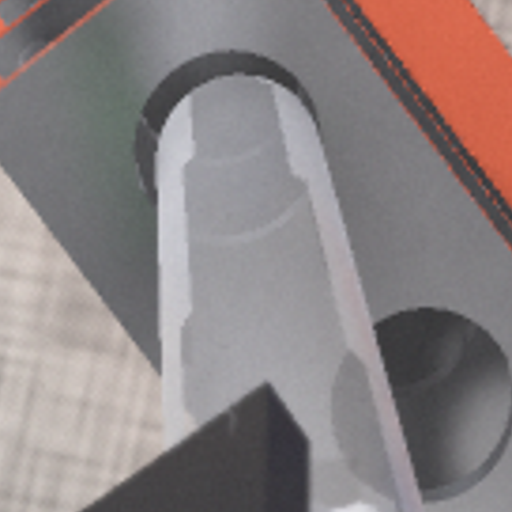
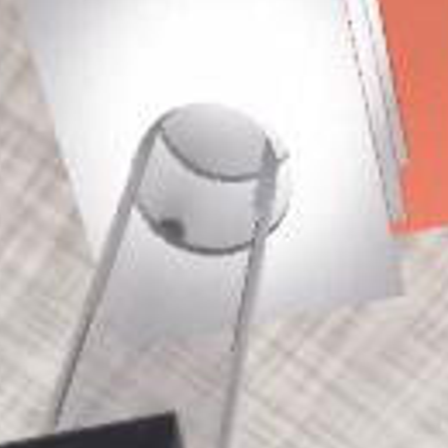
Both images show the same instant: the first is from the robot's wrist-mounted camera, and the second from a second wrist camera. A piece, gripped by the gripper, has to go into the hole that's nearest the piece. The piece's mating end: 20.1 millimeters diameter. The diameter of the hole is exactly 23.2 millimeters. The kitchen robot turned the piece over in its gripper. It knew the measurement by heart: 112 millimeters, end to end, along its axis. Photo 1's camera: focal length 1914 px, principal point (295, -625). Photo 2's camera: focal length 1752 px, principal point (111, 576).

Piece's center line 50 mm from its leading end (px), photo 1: (265, 333)
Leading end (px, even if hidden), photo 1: (238, 156)
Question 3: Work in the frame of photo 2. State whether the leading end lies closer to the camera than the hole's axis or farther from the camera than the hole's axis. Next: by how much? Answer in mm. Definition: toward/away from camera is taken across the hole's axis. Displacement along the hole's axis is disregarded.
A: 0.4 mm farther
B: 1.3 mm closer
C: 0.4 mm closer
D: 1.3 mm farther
B
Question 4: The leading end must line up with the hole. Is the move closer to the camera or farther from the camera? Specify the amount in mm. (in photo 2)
Farther, 1.3 mm
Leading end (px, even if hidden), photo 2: (206, 170)
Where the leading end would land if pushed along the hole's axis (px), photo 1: (238, 155)
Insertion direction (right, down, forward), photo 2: [0.15, -0.57, 0.81]
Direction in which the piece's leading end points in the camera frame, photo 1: [-0.08, 0.07, 0.99]
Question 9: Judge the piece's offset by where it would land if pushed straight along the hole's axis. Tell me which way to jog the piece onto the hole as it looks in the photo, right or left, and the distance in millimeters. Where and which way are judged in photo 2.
Right, 1.0 millimeters
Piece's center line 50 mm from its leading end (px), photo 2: (163, 336)
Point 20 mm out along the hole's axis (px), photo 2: (195, 238)
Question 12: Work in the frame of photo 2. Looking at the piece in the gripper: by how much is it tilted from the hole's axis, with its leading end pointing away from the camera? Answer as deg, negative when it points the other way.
0
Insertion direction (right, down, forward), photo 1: [-0.09, 0.06, 0.99]
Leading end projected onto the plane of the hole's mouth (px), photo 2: (206, 169)
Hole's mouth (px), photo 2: (211, 179)
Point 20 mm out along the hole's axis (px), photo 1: (238, 207)
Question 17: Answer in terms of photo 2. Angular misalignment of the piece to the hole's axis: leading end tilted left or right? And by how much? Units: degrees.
0°
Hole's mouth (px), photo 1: (228, 147)
